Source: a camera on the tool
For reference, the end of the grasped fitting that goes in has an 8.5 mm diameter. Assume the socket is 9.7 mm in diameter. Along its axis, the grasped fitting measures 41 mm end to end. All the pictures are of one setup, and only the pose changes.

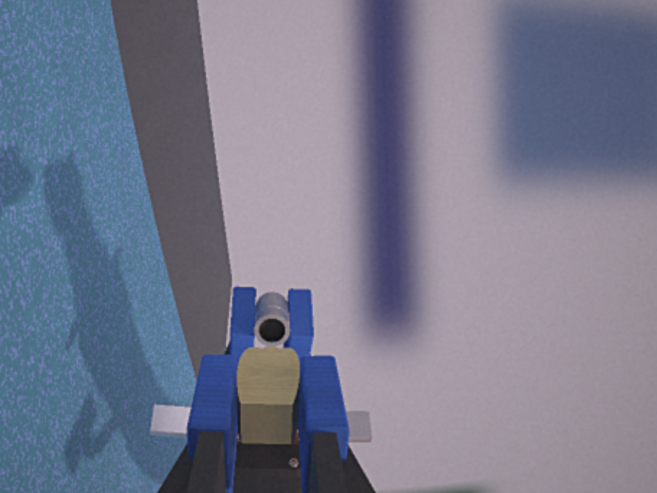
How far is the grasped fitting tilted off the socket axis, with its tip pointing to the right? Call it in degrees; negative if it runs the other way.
2

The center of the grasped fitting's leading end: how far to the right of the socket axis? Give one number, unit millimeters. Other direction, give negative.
-0.4

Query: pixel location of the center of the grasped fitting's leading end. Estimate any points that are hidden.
[271, 357]

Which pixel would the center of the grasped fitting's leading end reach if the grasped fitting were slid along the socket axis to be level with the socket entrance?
[271, 329]

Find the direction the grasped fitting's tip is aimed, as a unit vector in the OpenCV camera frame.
[0.04, -0.17, 0.99]

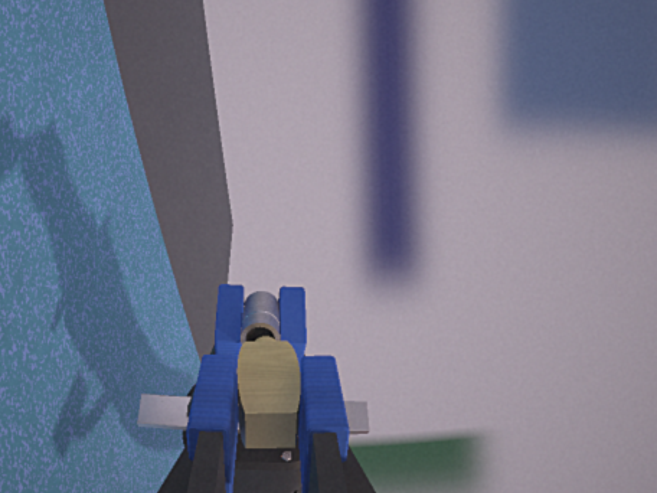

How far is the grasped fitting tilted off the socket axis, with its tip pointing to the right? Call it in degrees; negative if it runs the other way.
-3

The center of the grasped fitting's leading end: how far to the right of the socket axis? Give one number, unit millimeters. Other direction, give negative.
1.7

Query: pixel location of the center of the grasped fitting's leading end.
[265, 347]

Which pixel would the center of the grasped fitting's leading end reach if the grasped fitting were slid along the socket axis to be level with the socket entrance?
[265, 339]

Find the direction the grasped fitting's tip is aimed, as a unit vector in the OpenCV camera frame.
[-0.03, -0.31, 0.95]

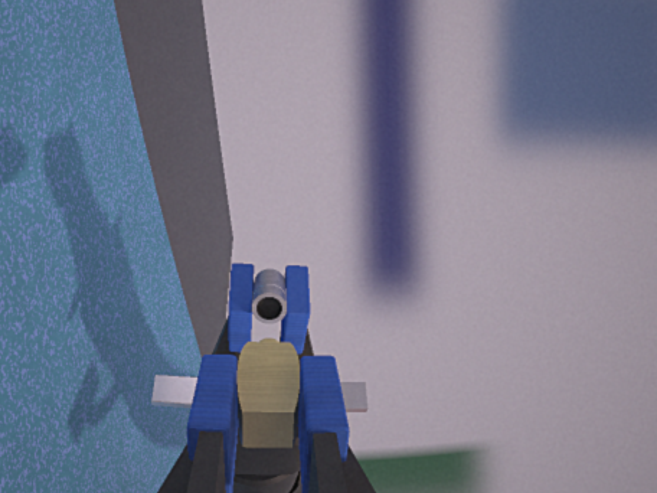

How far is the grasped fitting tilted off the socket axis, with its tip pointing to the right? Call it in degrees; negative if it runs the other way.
0

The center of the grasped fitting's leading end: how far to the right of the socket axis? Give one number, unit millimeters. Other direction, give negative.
0.0

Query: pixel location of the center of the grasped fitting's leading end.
[268, 348]

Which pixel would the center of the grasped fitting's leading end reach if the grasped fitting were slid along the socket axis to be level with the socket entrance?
[269, 308]

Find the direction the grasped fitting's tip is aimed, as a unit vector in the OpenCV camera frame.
[0.01, -0.29, 0.96]

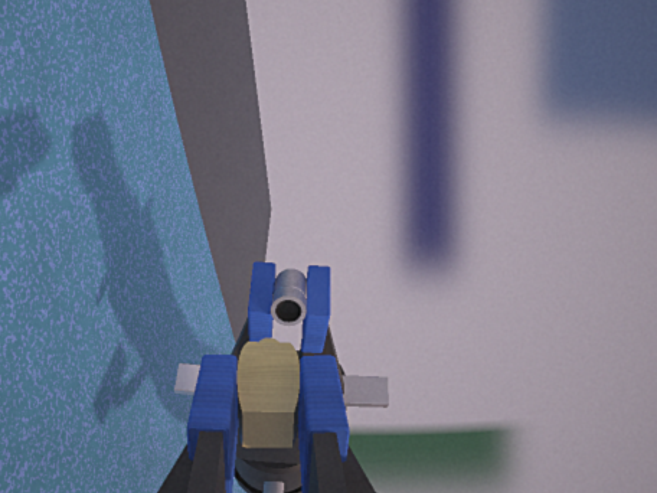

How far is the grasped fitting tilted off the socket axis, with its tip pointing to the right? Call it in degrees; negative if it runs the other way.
-4

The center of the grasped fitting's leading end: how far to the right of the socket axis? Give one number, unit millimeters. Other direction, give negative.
-5.0

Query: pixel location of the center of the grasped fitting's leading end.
[268, 348]

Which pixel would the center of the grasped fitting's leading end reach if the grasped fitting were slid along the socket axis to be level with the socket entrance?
[275, 305]

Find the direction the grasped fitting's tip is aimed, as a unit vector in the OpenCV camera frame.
[0.01, -0.29, 0.96]

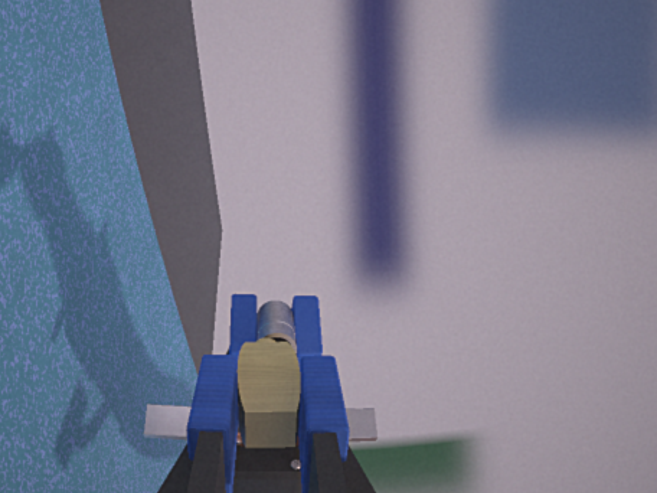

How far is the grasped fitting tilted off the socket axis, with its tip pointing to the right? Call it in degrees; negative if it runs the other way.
-1

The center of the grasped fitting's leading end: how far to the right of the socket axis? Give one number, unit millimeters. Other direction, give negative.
-3.6

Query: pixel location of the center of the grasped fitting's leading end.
[265, 348]

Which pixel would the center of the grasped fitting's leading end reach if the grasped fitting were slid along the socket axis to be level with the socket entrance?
[265, 346]

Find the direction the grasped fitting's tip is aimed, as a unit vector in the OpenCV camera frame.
[-0.03, -0.29, 0.96]

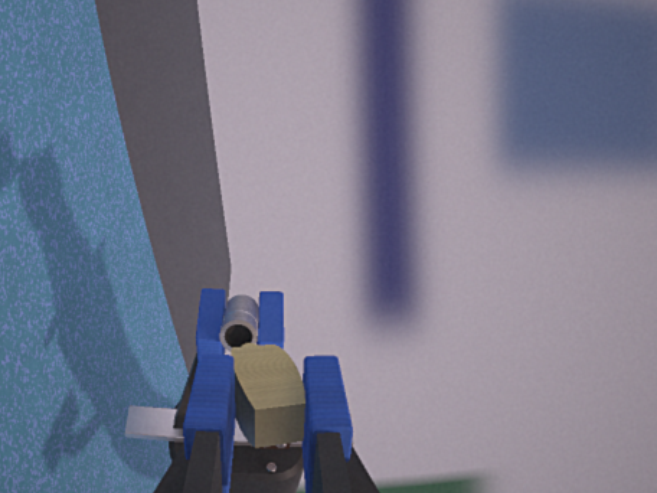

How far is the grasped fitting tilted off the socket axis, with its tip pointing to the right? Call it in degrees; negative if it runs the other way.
-13

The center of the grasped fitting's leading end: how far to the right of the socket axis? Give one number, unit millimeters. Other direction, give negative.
4.0

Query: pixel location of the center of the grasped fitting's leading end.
[249, 354]

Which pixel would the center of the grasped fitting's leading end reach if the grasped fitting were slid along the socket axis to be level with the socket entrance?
[250, 337]

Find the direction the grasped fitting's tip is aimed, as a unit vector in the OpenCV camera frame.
[-0.22, -0.21, 0.95]

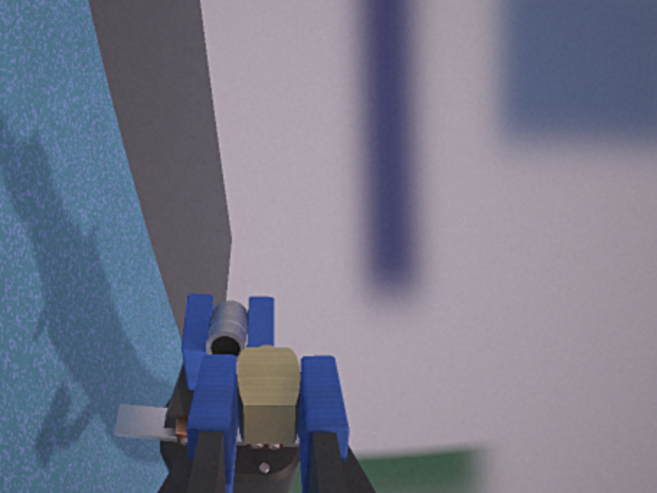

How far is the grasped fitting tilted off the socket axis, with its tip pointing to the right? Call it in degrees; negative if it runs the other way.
-1

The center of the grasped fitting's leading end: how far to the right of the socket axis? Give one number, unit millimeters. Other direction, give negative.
13.5

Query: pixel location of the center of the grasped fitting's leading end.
[267, 356]

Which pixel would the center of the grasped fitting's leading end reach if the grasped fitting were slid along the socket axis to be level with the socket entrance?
[267, 353]

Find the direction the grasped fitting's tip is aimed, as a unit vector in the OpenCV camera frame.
[-0.01, -0.18, 0.98]
